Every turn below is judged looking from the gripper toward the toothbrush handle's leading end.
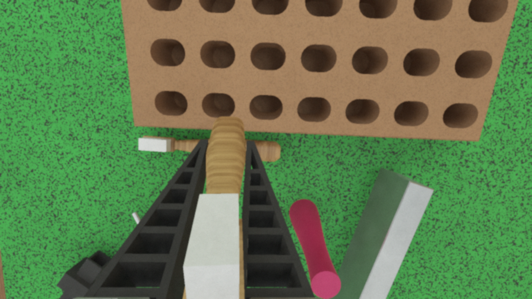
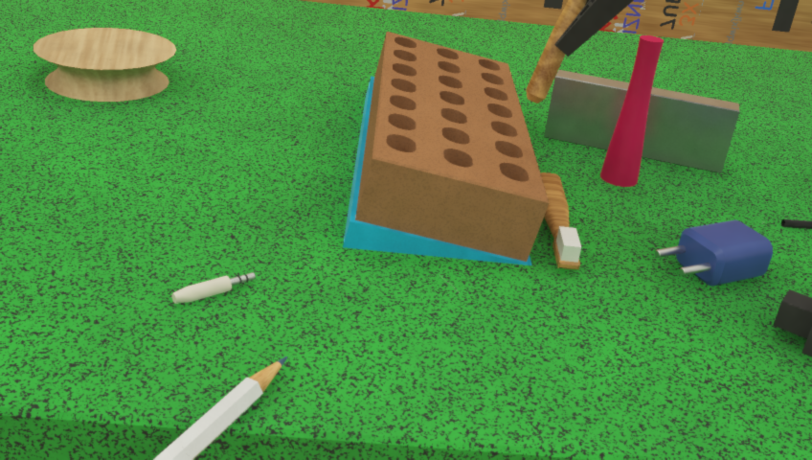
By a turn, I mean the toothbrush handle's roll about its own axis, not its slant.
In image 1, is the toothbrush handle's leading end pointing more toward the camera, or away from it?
away
